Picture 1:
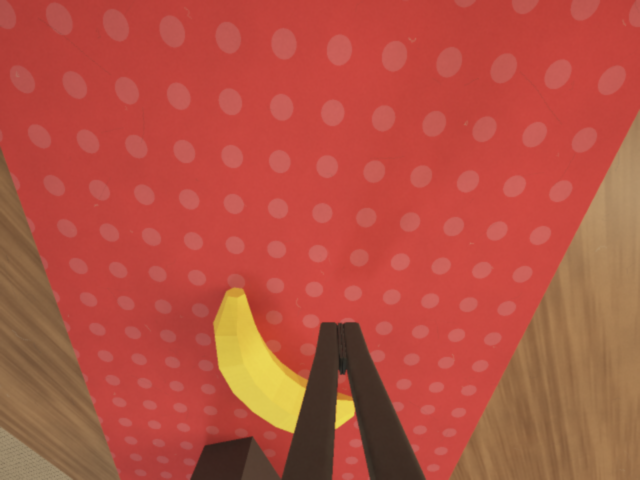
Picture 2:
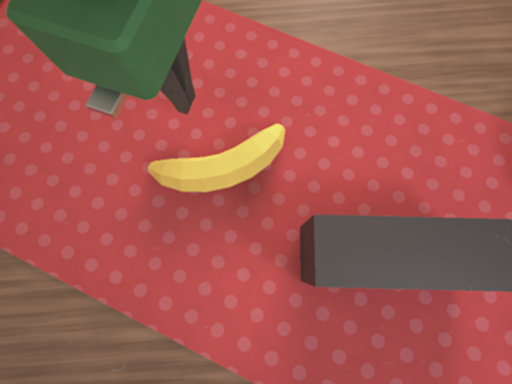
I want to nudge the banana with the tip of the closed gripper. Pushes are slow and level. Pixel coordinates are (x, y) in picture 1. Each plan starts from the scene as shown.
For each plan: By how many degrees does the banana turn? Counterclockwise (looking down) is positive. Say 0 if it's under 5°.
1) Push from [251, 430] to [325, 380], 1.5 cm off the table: 48
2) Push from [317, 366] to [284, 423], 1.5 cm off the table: -40
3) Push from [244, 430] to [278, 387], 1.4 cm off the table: 20
